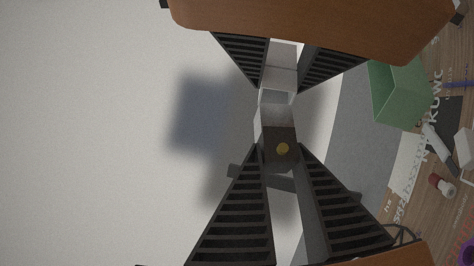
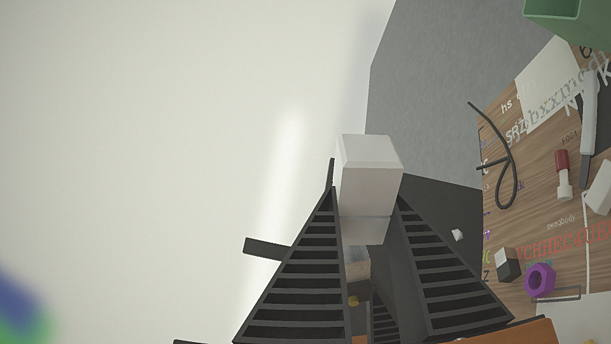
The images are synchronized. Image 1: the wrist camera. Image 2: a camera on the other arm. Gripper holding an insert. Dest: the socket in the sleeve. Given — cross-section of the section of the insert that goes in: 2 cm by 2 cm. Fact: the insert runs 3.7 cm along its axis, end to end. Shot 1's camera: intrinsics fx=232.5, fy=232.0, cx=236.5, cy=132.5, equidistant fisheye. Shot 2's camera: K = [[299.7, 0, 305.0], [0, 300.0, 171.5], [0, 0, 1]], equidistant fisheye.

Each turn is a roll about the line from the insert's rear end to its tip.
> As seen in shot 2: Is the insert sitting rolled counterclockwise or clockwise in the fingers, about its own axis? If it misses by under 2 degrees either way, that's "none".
Counterclockwise
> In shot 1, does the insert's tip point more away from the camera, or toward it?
Away
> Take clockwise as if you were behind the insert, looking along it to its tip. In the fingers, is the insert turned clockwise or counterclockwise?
Clockwise
